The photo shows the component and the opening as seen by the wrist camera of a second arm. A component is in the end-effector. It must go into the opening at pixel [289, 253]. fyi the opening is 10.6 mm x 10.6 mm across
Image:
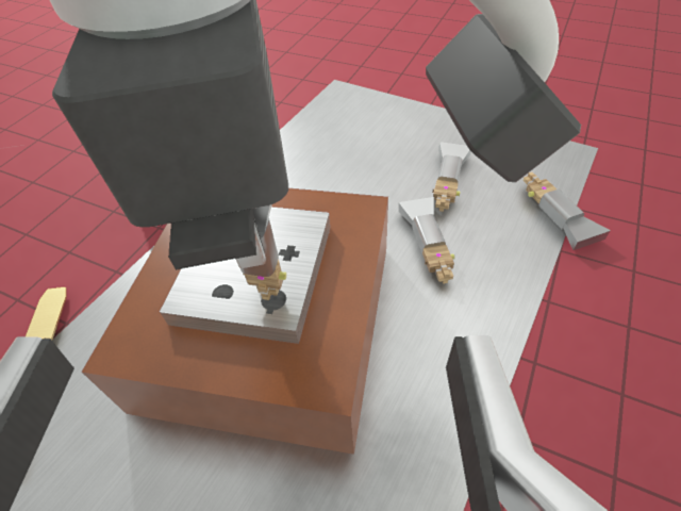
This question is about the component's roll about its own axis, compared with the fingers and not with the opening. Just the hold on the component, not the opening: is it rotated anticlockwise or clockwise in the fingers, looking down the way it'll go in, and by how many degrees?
Clockwise, 21.1°
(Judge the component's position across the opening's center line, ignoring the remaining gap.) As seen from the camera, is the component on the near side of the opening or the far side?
near
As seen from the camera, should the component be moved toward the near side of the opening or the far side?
far
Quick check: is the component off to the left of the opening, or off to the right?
It's off to the left.
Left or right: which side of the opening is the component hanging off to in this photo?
left
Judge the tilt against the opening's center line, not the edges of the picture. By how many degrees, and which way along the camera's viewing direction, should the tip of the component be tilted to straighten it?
5.4° toward the camera
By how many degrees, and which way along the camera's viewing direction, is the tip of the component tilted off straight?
5.4° away from the camera
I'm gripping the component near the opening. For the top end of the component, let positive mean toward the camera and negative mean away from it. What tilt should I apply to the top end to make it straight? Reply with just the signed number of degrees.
-5.4
